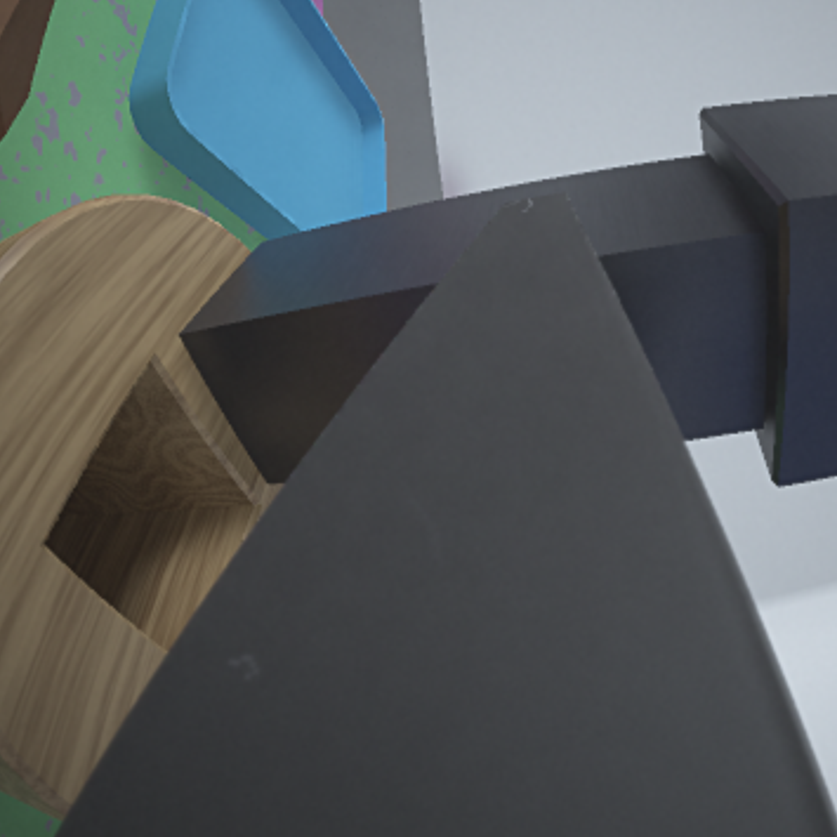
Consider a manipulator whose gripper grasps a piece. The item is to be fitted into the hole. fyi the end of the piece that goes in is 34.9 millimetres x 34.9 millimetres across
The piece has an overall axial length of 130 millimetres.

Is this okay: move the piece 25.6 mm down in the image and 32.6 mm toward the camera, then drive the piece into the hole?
Not yet. Tilt the piece's back end 2° away from the camera, pivoting on its tip. Roll it 4° counterclockwise, as seen from its back end. Then make that move, and slide it straight in.
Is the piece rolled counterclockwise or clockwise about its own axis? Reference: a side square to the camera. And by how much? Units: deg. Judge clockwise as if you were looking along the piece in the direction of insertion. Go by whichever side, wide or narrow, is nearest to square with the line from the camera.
counterclockwise, 31°
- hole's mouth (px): (172, 522)
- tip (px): (260, 358)
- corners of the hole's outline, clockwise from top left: (155, 361), (258, 505), (205, 676), (48, 544)
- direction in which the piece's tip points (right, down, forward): [-0.98, 0.15, 0.15]
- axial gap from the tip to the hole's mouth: 1.0 mm
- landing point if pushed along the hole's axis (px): (256, 359)
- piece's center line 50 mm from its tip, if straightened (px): (506, 310)
